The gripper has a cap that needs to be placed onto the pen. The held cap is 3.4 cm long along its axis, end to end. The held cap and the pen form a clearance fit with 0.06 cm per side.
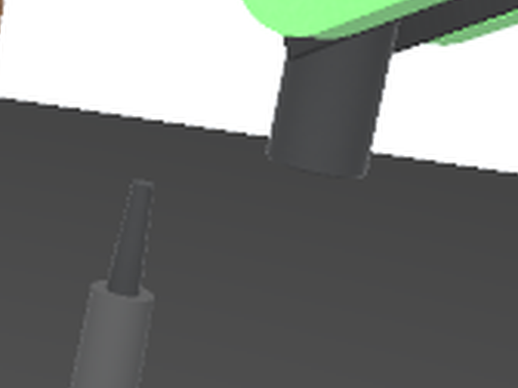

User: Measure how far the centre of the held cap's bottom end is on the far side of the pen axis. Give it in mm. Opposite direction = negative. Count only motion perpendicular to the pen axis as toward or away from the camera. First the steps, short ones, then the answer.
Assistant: Bottom at (315, 165), pen at (143, 182)
Gap along the axis ≈ 2.9 mm
Pushed straight on, it lands at (309, 193)
Its miss has a component of 22.6 px to the far side
Scale that way ≈ 2.08 px/mm
Offset = 22.6 / 2.08 = 10.9 mm
Answer: 10.9
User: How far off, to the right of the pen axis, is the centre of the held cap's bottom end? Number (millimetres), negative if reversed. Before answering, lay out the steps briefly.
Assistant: Bottom at (315, 165), pen at (143, 182)
Gap along the axis ≈ 2.9 mm
Pushed straight on, it lands at (309, 193)
Its miss has a component of 164.6 px right
Scale that way ≈ 10.32 px/mm
Offset = 164.6 / 10.32 = 15.9 mm
Answer: 15.9
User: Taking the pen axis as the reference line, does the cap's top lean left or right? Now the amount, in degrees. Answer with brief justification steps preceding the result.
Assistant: Bottom at (315, 165)
10 mm back along its center line: (335, 69)
If it were straight, that would be at (335, 69)
The difference has a component of 0.1 px right
At about 10.32 px/mm, that's 0.1 / 10.32 = 0.0 mm
Its top leans asin(0.0 / 10) = 0° that way
Answer: 0 deg
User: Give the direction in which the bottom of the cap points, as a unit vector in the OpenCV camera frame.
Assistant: [-0.16, 0.97, 0.17]
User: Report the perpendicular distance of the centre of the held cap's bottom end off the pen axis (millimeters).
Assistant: 19.3
